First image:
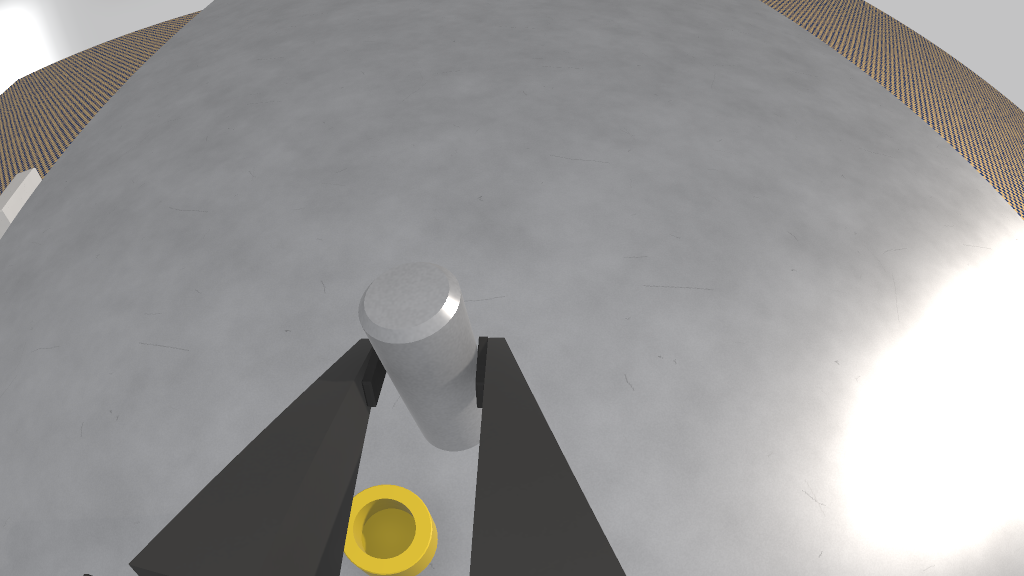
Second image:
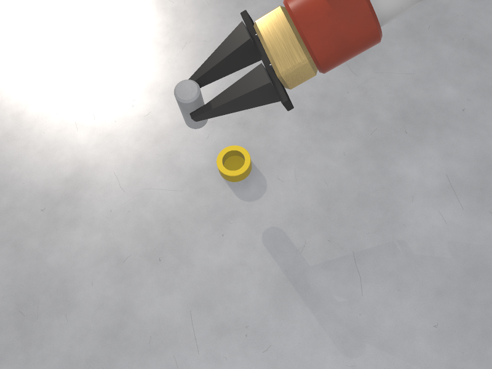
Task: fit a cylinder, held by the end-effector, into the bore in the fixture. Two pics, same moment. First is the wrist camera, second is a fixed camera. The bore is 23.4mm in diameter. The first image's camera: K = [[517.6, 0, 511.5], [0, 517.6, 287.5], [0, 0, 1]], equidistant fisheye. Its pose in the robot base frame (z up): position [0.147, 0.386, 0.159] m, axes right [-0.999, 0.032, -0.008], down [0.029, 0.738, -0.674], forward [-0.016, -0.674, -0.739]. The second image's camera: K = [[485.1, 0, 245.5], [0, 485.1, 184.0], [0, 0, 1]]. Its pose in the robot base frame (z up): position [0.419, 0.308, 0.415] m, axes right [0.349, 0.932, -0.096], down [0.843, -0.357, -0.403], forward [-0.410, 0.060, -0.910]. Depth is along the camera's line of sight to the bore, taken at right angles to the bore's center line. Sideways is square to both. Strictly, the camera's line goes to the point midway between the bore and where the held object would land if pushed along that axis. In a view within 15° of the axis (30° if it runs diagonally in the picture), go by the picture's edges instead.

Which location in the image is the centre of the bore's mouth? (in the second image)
x=233, y=160
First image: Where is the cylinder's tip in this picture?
x=458, y=419
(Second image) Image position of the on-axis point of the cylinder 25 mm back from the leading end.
x=192, y=106
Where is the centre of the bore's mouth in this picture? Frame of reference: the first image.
x=384, y=528
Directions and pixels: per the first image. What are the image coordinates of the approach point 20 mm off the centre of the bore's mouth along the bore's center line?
x=370, y=511
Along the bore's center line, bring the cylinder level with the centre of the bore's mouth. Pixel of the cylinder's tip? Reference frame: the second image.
x=205, y=142
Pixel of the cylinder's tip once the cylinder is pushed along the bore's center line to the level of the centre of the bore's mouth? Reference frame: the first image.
x=470, y=477
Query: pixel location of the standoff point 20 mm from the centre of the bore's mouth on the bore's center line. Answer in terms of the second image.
x=231, y=151
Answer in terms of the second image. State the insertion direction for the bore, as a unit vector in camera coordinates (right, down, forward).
[0.10, 0.40, 0.91]
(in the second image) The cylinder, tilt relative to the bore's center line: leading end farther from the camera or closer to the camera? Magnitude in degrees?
6 degrees farther
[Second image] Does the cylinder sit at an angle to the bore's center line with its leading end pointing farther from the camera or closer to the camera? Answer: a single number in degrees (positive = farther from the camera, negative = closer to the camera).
6
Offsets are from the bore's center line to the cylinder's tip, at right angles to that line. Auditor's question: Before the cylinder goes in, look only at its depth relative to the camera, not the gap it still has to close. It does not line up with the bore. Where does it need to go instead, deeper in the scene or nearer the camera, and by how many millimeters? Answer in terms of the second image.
Nearer the camera, 29.6 mm
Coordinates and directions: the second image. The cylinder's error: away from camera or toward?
Away from the camera.
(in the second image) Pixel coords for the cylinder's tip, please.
x=196, y=119
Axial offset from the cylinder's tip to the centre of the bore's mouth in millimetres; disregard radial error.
46.8 mm
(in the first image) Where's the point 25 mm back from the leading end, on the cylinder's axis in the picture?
x=438, y=373
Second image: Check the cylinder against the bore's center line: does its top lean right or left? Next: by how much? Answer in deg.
1 degree right
